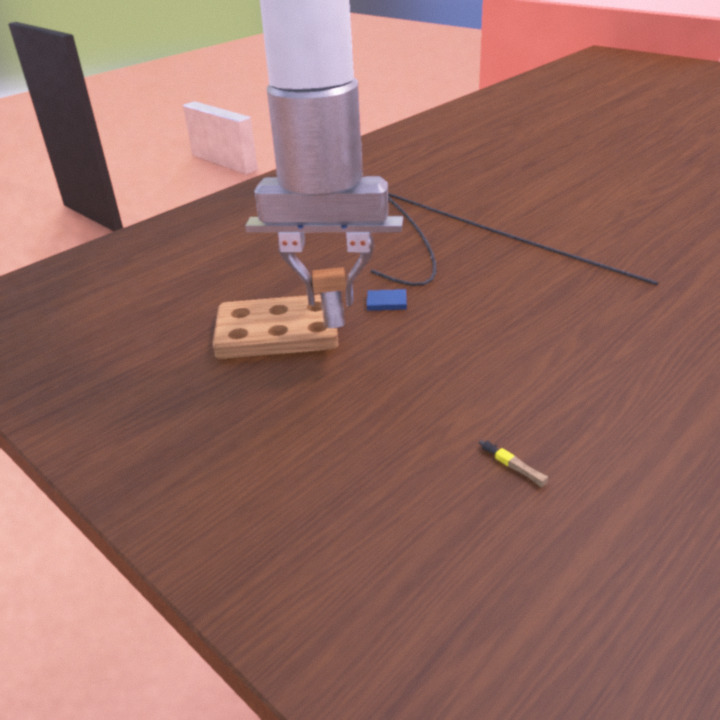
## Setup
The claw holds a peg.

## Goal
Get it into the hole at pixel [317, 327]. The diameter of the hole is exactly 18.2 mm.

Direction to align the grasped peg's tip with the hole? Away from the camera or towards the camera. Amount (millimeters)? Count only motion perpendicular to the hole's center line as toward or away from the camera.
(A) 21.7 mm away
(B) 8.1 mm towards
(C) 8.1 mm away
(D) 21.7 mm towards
A
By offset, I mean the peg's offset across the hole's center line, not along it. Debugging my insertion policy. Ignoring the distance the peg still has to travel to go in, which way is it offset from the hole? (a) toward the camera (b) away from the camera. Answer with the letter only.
a
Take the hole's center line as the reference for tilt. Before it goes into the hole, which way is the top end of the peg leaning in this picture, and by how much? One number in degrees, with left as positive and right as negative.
2°
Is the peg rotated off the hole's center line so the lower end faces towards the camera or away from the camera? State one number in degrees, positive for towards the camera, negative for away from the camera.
12
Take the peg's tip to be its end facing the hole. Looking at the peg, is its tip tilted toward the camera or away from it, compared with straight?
toward
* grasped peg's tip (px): (334, 325)
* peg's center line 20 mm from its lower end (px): (332, 303)
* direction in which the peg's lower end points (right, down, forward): [0.10, 0.91, 0.40]
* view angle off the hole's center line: 58°
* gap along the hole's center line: 14.1 mm
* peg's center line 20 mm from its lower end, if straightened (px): (333, 305)
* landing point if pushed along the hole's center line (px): (335, 338)
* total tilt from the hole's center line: 12°
